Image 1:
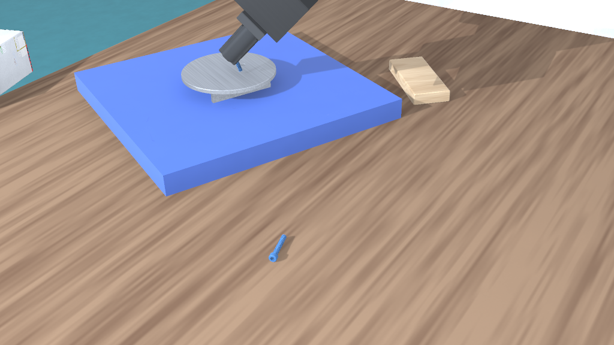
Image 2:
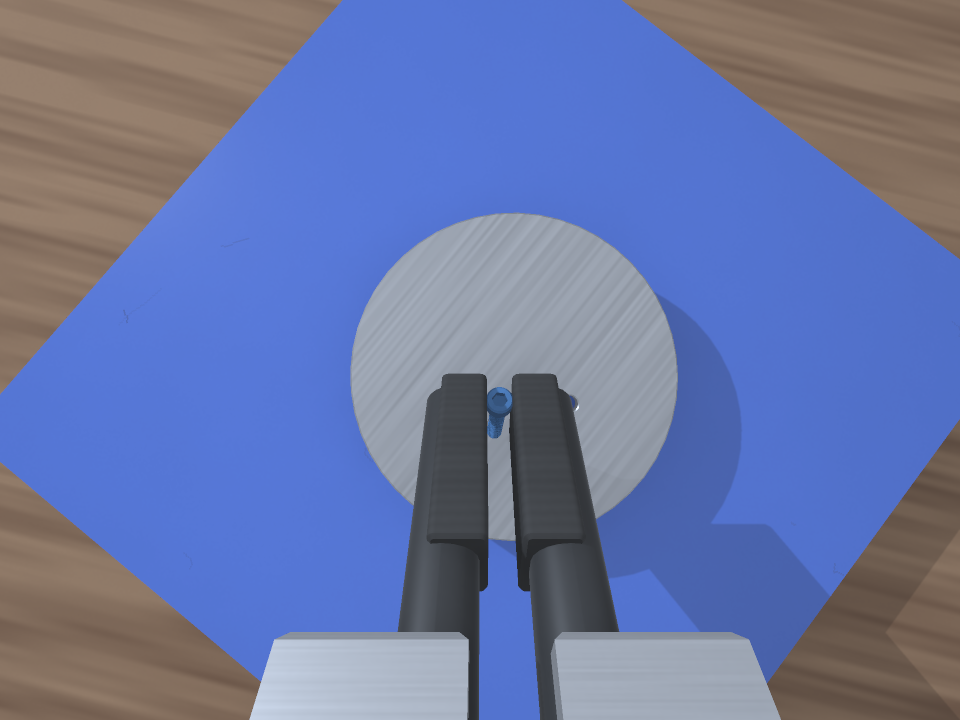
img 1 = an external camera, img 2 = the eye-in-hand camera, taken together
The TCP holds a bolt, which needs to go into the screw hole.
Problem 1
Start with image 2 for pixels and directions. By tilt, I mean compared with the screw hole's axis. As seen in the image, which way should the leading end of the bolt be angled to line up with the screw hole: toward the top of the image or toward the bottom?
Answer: top

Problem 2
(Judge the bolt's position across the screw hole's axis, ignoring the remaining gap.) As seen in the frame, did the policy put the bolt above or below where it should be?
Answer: Below

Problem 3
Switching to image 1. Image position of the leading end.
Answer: (240, 70)

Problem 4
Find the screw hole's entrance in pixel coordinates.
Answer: (243, 64)

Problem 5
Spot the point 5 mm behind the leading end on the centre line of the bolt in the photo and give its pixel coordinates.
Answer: (238, 64)

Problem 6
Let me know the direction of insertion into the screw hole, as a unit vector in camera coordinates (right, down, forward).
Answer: [0.02, 0.85, 0.53]

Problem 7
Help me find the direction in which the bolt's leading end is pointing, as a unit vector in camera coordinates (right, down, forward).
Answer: [0.37, 0.85, 0.38]

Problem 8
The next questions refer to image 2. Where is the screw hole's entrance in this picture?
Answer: (569, 403)

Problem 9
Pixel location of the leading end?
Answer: (494, 431)

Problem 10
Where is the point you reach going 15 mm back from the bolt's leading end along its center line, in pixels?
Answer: (498, 409)

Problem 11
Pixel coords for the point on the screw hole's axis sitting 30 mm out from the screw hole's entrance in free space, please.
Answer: (610, 415)

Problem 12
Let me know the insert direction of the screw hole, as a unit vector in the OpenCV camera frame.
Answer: [-0.01, 0.06, 1.00]

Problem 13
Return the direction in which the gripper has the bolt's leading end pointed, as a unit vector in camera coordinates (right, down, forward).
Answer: [-0.02, 0.42, 0.91]

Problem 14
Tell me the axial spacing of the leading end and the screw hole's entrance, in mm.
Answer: 3

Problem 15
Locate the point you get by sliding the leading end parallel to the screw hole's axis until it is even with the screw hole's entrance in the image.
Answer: (493, 430)

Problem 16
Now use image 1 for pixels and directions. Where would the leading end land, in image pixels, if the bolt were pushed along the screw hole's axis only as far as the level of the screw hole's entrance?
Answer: (241, 74)
